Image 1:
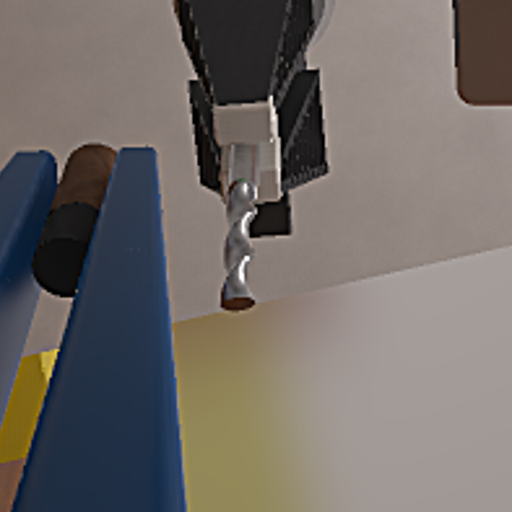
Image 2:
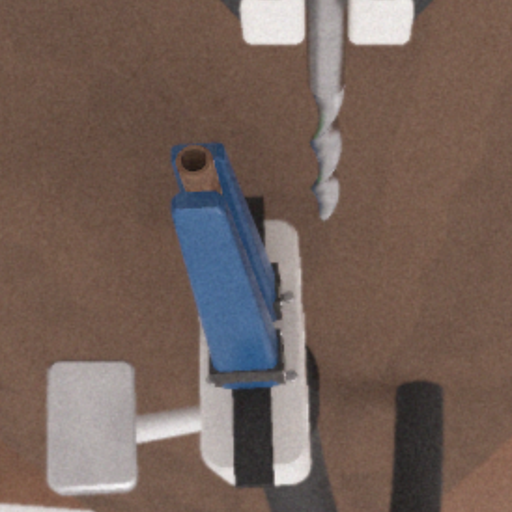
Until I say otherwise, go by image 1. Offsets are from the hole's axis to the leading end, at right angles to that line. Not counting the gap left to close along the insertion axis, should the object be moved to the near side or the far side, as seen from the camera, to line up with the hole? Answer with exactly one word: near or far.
near

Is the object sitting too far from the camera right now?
Yes

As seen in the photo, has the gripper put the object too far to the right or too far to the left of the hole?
It has put it too far to the right.

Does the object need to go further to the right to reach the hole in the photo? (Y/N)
N
